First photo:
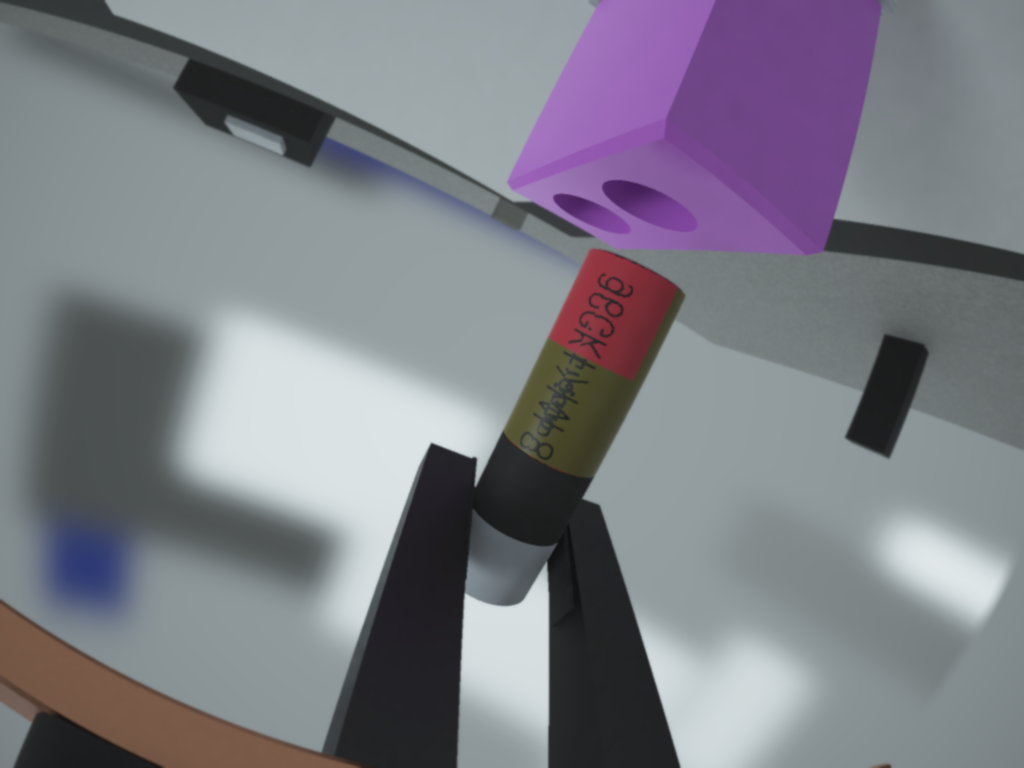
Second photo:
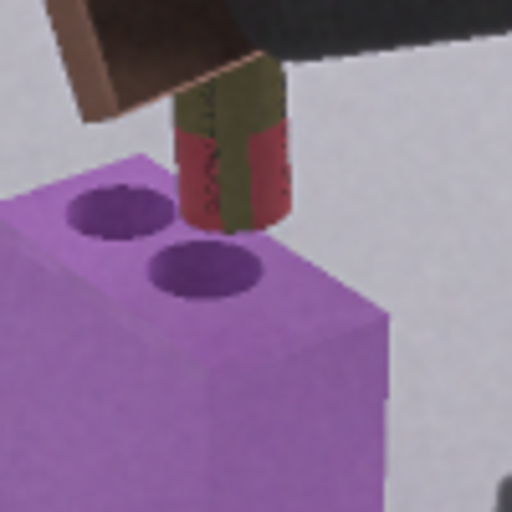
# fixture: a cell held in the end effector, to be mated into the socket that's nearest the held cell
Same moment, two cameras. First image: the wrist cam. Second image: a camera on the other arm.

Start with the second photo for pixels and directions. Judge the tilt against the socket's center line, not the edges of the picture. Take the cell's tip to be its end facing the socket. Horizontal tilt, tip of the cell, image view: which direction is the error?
Right
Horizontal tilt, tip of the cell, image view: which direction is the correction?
Left
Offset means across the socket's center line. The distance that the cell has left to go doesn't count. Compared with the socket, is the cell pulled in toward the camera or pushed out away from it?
Pulled in
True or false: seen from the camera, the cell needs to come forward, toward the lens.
False
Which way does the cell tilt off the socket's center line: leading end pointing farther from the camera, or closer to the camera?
closer
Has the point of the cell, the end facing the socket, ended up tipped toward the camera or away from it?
Toward the camera
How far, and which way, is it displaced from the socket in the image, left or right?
4.1 mm right
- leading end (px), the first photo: [638, 270]
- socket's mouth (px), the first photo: [649, 206]
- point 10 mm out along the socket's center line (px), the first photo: [623, 266]
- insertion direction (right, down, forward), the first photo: [0.41, -0.91, -0.09]
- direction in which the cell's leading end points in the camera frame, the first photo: [0.42, -0.89, -0.17]
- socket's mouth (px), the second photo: [204, 269]
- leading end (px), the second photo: [236, 211]
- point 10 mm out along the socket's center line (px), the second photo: [203, 201]
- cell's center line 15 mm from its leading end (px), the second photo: [228, 101]
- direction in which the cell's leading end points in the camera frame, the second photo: [0.08, 0.89, 0.44]
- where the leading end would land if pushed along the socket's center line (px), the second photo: [236, 286]
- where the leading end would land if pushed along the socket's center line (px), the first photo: [668, 201]
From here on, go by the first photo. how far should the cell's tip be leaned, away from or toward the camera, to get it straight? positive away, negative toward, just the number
+4°
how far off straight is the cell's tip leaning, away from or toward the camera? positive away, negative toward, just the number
-4°
